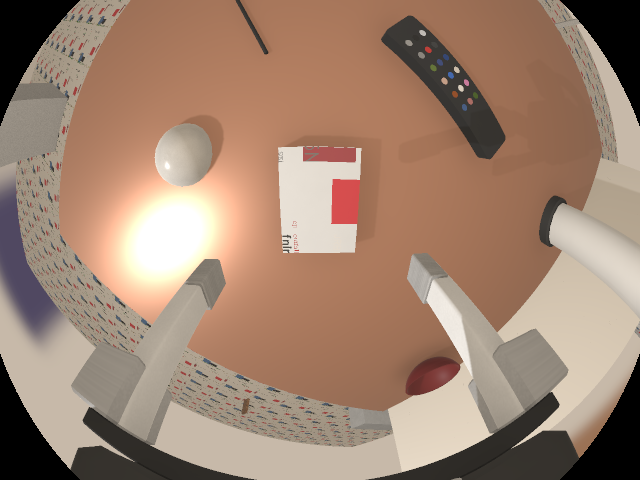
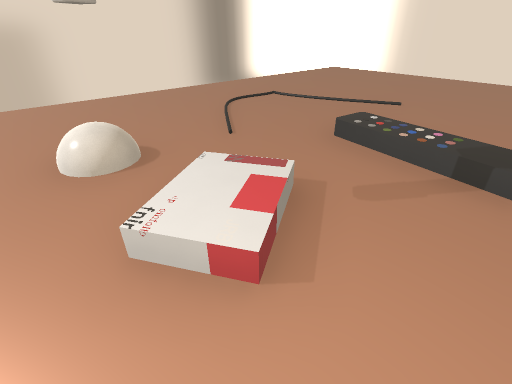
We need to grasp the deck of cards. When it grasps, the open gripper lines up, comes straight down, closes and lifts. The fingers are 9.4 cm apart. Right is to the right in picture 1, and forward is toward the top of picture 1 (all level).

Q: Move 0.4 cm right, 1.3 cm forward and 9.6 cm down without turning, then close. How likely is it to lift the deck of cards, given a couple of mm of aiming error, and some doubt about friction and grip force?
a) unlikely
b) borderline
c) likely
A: c

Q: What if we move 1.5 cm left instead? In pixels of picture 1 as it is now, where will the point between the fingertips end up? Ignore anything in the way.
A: (285, 271)

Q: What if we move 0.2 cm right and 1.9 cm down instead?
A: (320, 253)

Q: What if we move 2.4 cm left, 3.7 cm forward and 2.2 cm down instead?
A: (268, 186)
